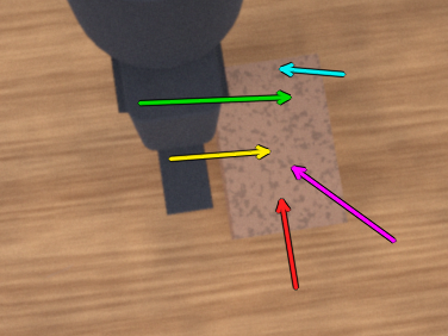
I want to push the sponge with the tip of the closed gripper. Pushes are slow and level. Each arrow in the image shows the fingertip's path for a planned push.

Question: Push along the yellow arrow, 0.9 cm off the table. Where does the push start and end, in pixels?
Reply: From [170, 158] to [267, 151]

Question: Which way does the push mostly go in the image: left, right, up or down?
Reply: right

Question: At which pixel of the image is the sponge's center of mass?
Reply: [273, 149]

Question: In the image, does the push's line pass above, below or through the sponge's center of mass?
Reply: Through it

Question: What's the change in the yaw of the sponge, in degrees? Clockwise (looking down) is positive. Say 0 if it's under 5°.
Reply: 0
